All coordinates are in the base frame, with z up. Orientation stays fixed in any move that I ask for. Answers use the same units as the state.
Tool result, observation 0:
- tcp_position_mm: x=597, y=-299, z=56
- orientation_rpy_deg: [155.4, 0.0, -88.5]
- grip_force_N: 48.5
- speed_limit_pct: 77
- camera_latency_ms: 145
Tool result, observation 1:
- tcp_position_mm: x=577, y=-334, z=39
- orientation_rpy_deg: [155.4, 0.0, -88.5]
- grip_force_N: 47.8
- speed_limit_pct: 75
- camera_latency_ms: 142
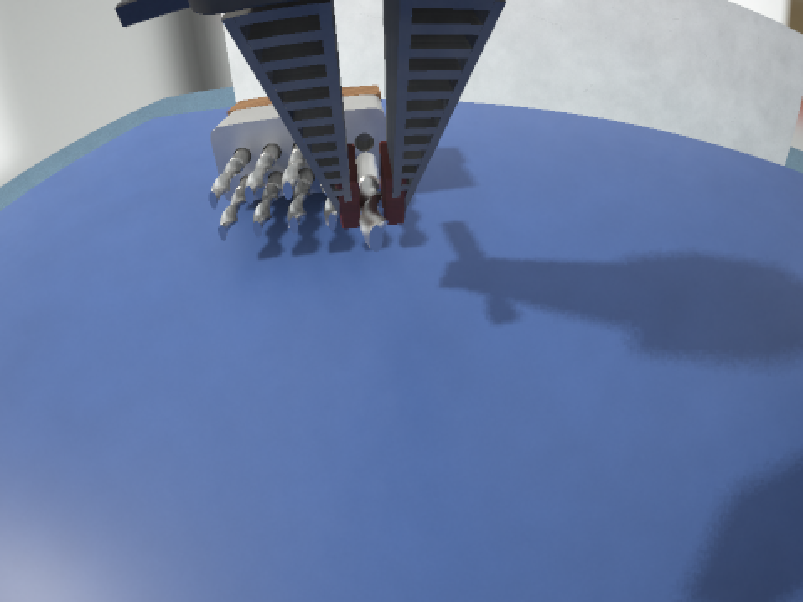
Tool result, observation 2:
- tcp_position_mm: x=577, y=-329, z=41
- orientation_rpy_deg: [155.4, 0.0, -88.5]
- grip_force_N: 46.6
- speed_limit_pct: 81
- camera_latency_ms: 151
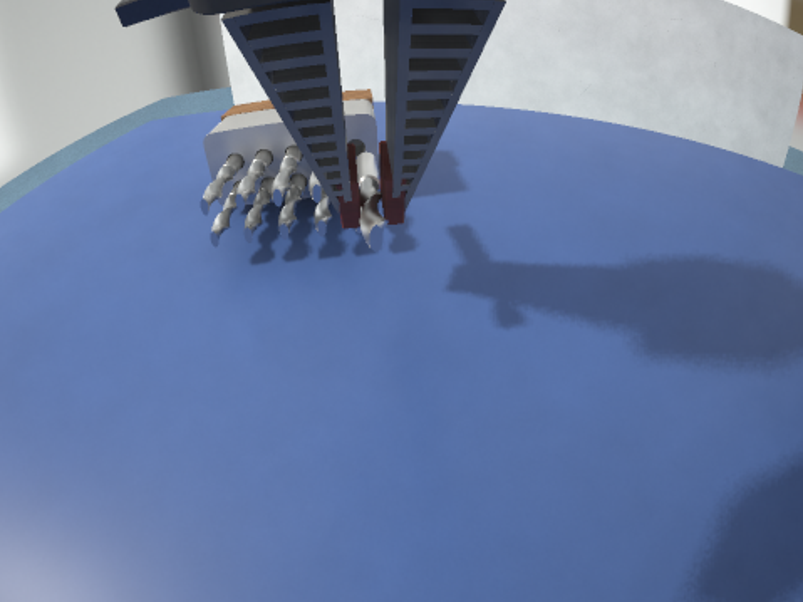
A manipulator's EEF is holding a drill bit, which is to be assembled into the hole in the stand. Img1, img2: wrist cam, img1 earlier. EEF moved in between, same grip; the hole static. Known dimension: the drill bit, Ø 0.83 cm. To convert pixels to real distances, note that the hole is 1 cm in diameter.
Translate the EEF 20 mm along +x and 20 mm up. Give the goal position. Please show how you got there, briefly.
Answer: Now at x=577, y=-329, z=41
Move by x=20, y=0, z=20
x: 577 + 20 = 597
y: -329 + 0 = -329
z: 41 + 20 = 61
=> x=597, y=-329, z=61
